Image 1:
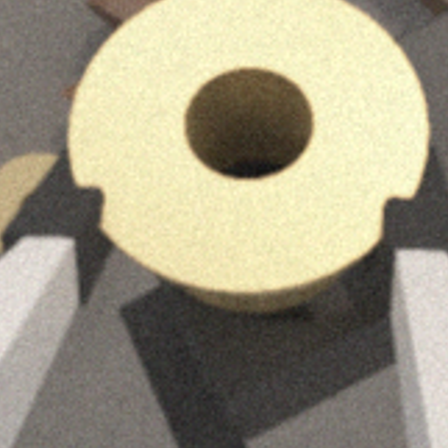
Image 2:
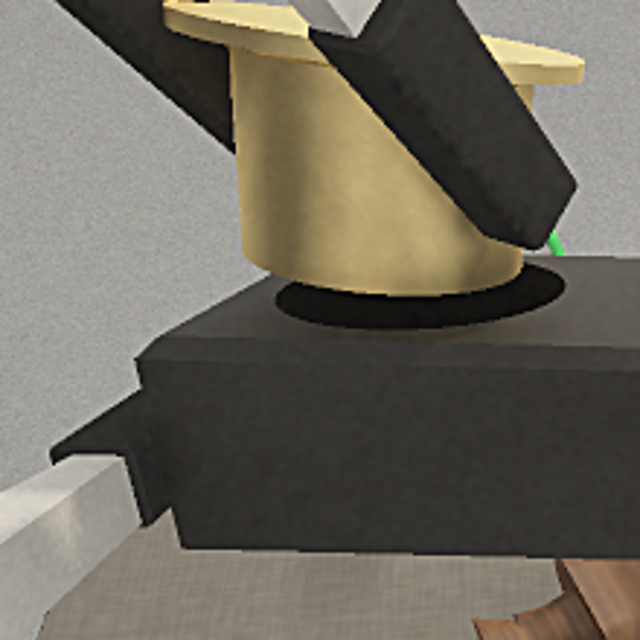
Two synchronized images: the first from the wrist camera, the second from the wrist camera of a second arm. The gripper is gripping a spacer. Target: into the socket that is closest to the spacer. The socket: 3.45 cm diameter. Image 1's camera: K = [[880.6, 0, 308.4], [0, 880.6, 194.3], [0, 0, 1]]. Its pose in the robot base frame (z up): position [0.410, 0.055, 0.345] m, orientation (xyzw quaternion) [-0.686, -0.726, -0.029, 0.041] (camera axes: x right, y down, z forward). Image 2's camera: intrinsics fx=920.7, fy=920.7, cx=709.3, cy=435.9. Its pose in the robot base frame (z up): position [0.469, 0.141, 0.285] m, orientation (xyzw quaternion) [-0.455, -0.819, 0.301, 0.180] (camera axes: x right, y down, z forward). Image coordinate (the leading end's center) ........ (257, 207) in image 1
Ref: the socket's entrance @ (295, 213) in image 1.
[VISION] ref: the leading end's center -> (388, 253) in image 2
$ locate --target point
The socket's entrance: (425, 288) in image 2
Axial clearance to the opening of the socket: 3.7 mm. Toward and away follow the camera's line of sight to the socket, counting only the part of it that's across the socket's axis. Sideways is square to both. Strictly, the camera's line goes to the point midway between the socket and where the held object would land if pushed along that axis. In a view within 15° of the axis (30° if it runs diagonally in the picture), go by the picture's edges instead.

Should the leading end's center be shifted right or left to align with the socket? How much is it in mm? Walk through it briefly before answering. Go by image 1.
Leading end at (257, 207), socket at (295, 213)
Gap along the axis ≈ 3.7 mm
Pushed straight in, it lands at (260, 216)
Its miss has a component of 33.7 px left
Scale that way ≈ 6.51 px/mm
Offset = 33.7 / 6.51 = 5.2 mm
So: Right, 5.2 mm
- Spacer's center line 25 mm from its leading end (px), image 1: (249, 124)
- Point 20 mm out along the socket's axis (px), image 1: (277, 158)
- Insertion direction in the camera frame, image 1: [0.11, 0.38, 0.92]
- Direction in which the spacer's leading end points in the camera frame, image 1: [-0.01, 0.43, 0.90]
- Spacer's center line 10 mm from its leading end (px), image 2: (388, 172)
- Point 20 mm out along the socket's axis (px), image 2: (407, 118)
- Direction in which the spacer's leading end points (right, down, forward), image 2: [-0.15, 0.90, 0.42]
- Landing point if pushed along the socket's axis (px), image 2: (391, 282)
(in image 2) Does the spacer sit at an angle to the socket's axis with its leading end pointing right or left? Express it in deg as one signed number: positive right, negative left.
-7
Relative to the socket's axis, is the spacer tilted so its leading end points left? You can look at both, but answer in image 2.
Yes
